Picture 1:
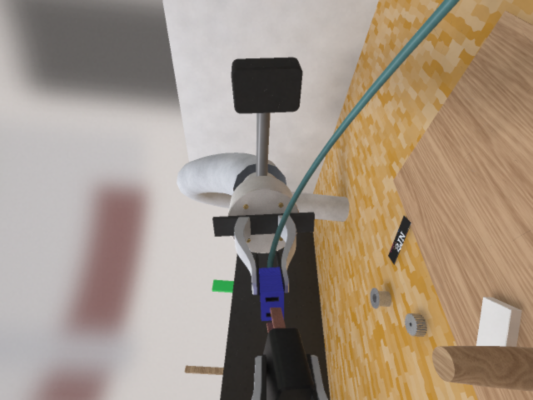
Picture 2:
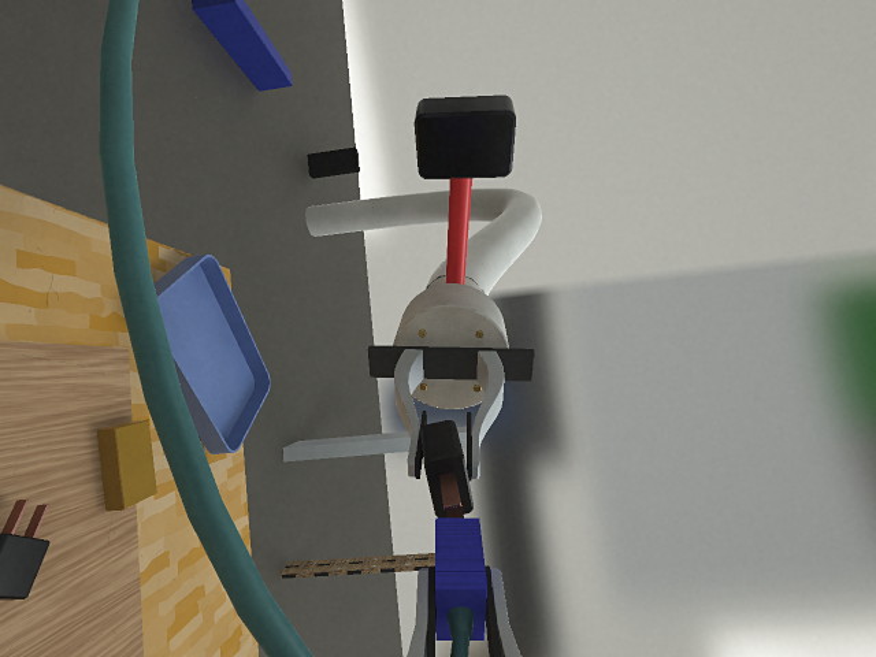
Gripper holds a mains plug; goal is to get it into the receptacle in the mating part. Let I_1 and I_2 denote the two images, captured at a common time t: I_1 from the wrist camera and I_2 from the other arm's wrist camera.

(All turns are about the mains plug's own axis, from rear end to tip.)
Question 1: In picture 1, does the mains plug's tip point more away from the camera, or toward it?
Away
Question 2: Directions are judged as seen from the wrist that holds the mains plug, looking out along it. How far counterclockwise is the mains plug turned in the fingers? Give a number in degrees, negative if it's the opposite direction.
-11
